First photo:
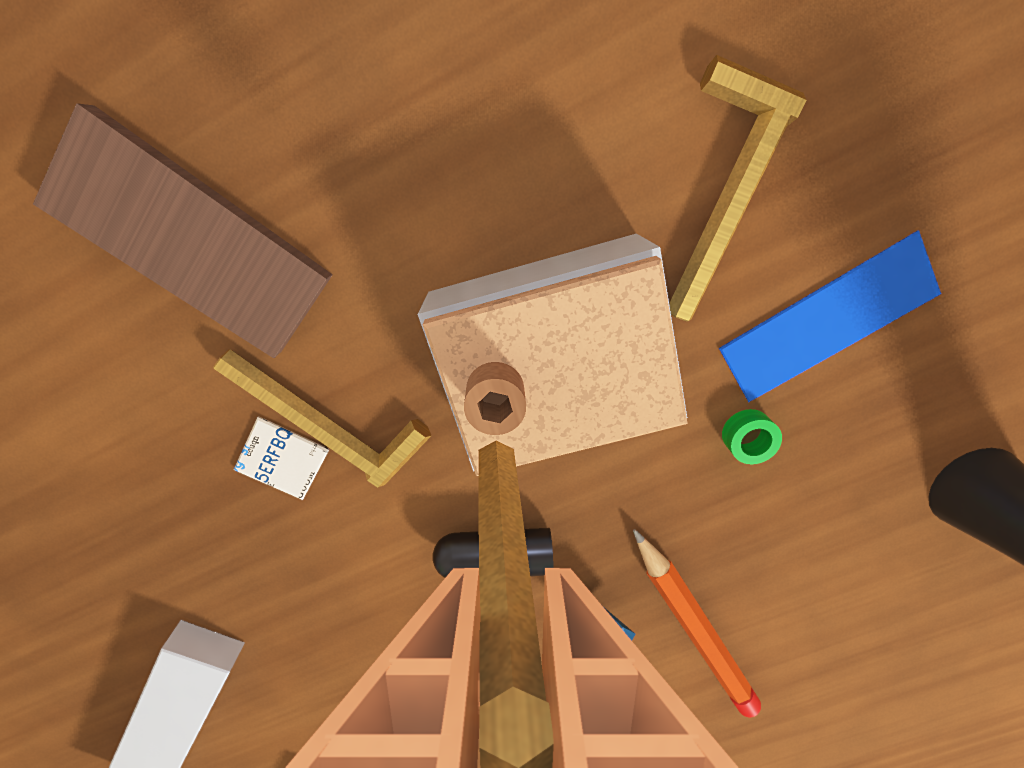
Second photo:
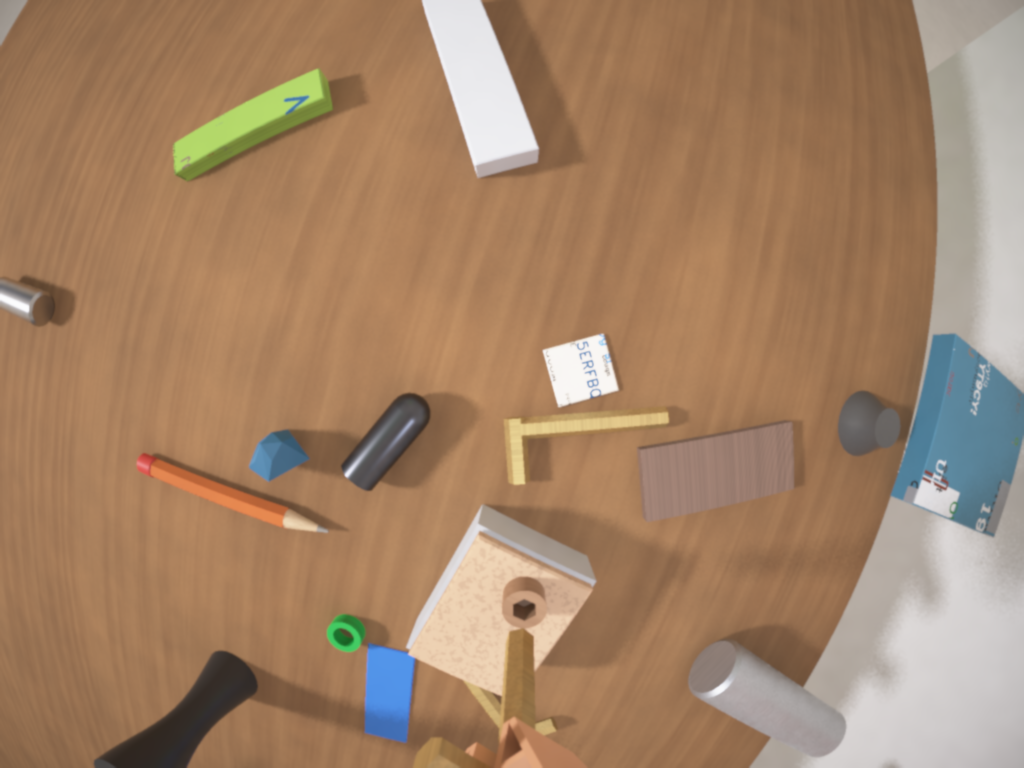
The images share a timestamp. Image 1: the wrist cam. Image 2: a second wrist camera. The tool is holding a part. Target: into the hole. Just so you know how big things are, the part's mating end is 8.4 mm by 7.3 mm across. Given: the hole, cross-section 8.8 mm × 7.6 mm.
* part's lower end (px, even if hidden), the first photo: x=496, y=457
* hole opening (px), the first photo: x=495, y=407
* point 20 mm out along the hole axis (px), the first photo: x=494, y=450
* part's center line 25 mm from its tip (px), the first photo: x=501, y=535
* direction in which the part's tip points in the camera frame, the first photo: [-0.06, -0.39, 0.92]
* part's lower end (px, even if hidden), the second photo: x=519, y=638
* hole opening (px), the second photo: x=524, y=610
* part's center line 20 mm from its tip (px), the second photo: x=518, y=680
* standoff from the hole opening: 19 mm
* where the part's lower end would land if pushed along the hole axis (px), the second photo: x=519, y=606
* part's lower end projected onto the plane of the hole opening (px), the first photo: x=496, y=415
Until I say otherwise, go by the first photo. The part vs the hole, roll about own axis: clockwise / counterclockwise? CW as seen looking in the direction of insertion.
clockwise
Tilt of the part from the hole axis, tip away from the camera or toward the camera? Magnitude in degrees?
0°
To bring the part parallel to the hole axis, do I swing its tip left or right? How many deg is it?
2° right
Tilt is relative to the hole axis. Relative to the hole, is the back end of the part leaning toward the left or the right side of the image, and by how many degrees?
Toward the right side, 2 degrees
